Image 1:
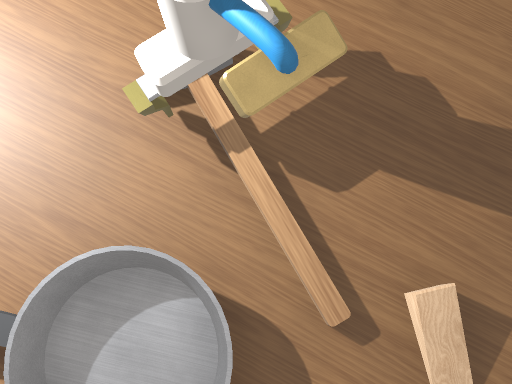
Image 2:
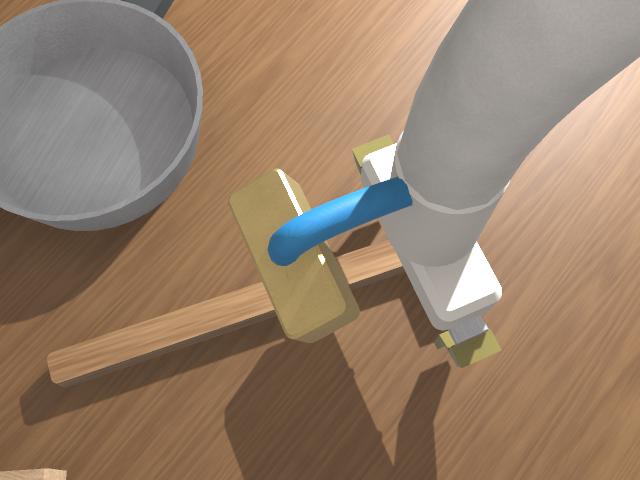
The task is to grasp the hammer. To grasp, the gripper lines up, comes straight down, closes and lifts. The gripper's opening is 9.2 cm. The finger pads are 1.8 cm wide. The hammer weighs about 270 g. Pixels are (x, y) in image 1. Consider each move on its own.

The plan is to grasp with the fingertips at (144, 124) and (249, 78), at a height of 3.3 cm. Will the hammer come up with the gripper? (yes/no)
no

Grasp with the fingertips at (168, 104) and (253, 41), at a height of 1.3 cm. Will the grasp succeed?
Yes.

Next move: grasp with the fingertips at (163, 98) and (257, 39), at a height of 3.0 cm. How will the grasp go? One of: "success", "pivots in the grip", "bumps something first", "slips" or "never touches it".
never touches it
